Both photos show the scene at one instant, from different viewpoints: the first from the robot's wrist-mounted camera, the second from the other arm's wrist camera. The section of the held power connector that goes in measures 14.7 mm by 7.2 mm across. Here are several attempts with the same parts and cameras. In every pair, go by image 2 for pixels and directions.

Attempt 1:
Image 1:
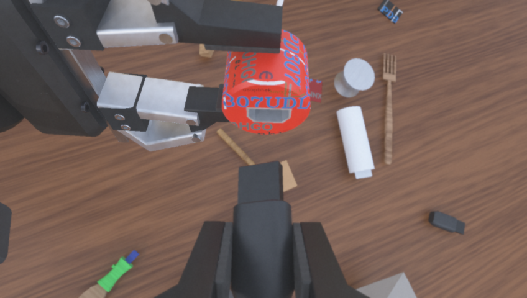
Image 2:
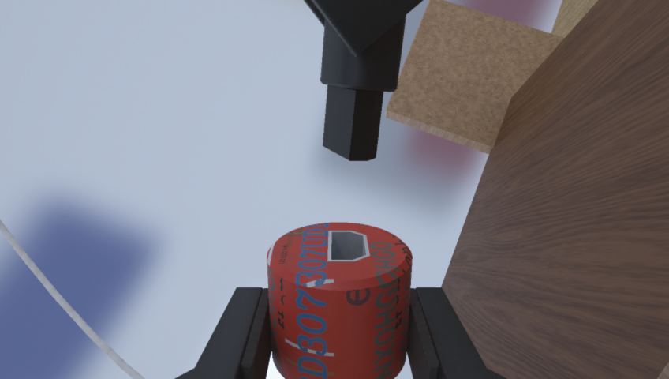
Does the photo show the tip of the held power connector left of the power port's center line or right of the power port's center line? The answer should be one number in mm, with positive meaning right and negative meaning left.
0.2
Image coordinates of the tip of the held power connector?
[350, 153]

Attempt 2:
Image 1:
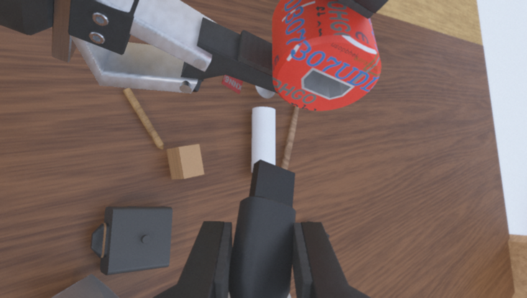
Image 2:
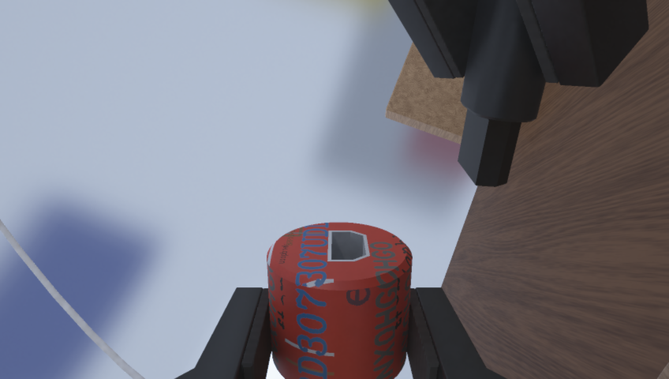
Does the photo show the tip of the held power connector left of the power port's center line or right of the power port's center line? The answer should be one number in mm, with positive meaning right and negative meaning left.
28.8
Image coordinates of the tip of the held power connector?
[481, 174]

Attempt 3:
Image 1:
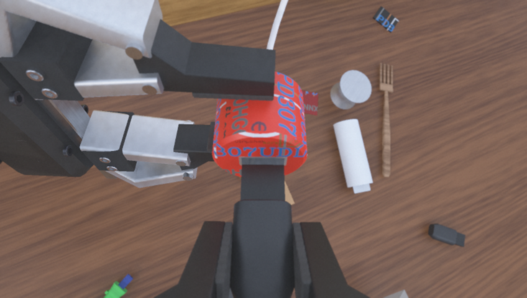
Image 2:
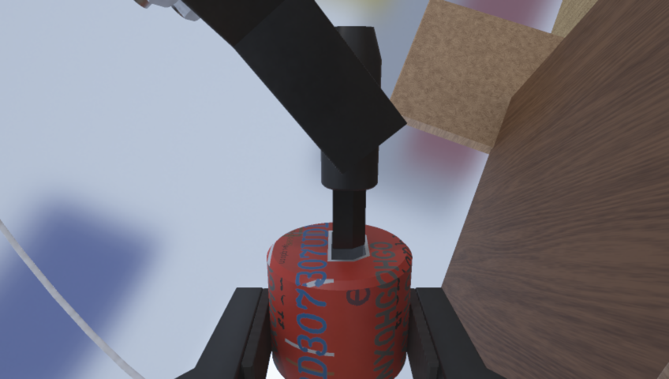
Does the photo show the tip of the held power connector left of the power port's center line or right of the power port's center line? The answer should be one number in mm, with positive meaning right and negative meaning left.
0.0
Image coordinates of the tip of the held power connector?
[348, 235]

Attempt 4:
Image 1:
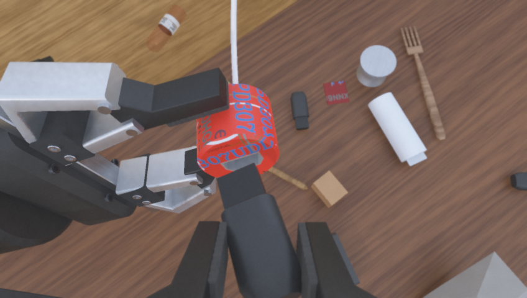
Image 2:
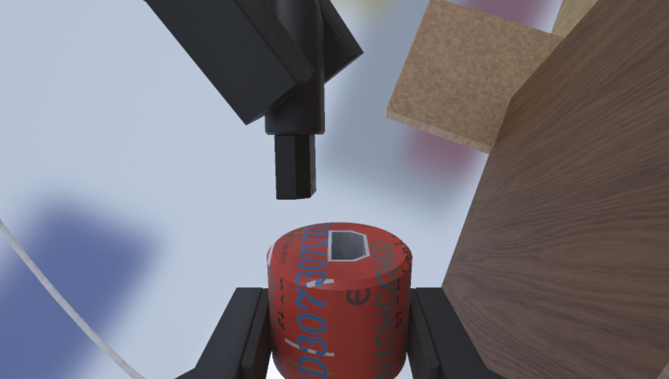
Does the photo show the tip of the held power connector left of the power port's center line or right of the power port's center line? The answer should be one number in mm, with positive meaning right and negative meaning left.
-11.5
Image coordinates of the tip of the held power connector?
[298, 195]

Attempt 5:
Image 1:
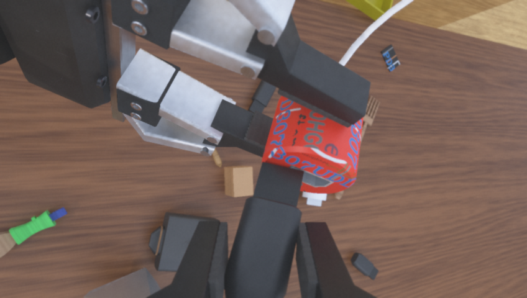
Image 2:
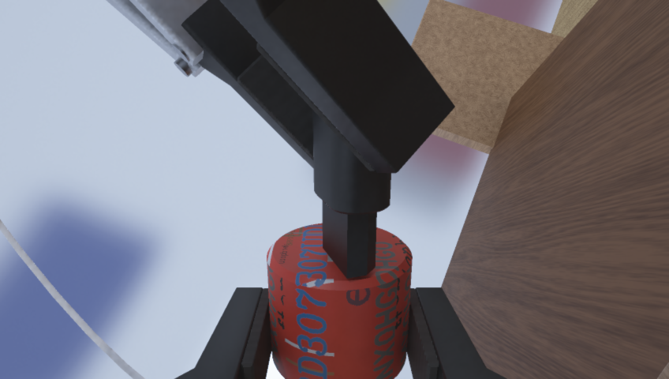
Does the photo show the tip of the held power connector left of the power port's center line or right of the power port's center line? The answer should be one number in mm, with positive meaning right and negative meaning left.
0.4
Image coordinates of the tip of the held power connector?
[349, 260]
